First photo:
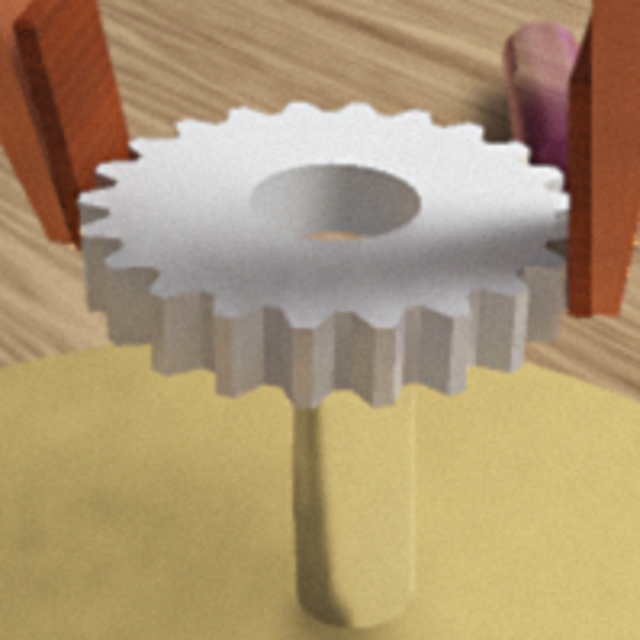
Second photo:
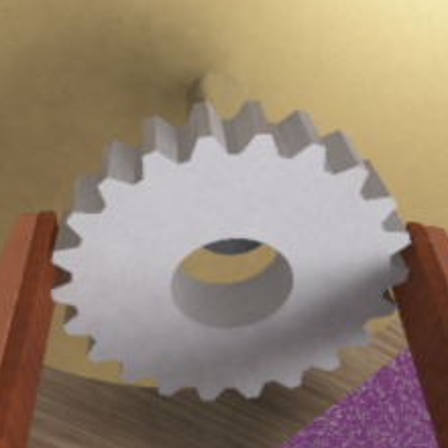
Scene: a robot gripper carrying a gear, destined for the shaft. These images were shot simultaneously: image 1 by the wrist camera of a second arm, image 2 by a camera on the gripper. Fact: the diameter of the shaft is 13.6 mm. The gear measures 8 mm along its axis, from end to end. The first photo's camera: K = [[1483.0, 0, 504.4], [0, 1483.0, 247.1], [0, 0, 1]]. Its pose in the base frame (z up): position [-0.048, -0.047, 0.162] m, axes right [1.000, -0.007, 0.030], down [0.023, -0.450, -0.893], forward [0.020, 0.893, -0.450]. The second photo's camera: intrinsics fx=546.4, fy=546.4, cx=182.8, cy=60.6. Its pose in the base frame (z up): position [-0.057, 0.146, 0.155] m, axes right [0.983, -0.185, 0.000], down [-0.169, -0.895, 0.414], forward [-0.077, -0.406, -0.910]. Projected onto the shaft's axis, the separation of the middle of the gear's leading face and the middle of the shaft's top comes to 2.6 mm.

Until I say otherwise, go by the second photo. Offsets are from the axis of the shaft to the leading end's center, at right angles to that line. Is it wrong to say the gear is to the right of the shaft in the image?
Yes
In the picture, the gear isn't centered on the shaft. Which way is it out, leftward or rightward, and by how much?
Leftward, 1.3 mm
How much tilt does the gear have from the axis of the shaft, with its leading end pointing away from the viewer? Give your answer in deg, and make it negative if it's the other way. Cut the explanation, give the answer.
-1
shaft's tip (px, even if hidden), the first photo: [349, 287]
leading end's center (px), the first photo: [334, 271]
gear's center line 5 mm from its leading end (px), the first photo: [335, 228]
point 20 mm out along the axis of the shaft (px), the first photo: [346, 107]
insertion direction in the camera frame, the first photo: [-0.03, 0.89, 0.45]
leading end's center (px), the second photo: [225, 242]
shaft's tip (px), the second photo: [231, 221]
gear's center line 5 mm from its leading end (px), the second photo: [229, 267]
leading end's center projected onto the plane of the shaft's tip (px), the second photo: [224, 230]
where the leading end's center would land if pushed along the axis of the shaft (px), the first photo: [335, 294]
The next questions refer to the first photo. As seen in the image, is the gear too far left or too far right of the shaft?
Too far left
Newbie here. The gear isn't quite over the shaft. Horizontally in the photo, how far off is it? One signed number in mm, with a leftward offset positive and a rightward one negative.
+1.5 mm
